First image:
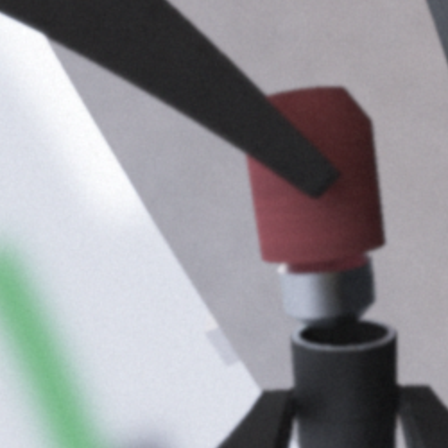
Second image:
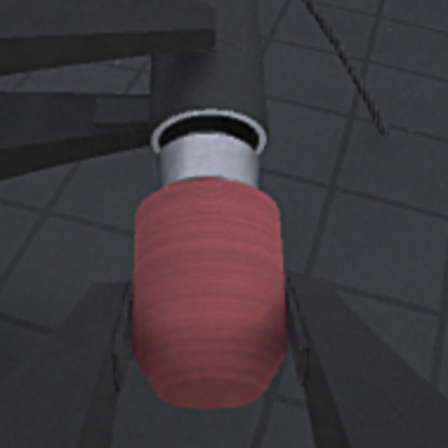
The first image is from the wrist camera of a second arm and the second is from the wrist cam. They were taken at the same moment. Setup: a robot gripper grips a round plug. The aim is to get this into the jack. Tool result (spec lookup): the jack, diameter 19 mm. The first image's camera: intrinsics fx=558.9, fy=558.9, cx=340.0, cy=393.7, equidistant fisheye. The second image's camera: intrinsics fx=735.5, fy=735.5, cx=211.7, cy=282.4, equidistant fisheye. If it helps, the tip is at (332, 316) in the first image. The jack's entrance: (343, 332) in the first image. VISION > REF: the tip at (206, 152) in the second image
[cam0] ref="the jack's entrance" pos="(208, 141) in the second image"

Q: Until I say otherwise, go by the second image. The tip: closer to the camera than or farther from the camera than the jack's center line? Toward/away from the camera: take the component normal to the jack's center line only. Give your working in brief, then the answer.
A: The second image: tip at (206, 152), jack at (208, 141)
The first image: tip at (332, 316), jack at (343, 332)
Let g be the gap along the axis, d the offset away from the second image's camera, and s the offset to the right in the second image
s ≈ -0.5 mm
In the second image it looks 1.9 mm out along the axis: 0.85 g + 0.52 d = 1.9
In the first image it looks -2.2 mm across the axis (right is positive): 1.0 d = -2.2
Solving: g = 3.6 mm, d = -2.2 mm
So: Closer
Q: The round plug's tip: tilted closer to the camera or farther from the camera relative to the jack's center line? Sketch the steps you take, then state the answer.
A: Tip at (206, 152)
30 mm back along its center line: (209, 304)
If it were straight, that would be at (210, 310)
The difference has a component of 4.9 px closer to the camera
At about 1.96 px/mm, that's 4.9 / 1.96 = 2.5 mm
Its rear end leans asin(2.5 / 30) = 5° that way, so its tip points farther from the camera
So: Farther
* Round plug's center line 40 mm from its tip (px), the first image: (306, 118)
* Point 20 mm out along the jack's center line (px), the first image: (340, 236)
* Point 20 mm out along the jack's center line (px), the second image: (211, 239)
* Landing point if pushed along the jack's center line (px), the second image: (206, 135)
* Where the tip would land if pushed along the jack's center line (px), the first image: (333, 333)
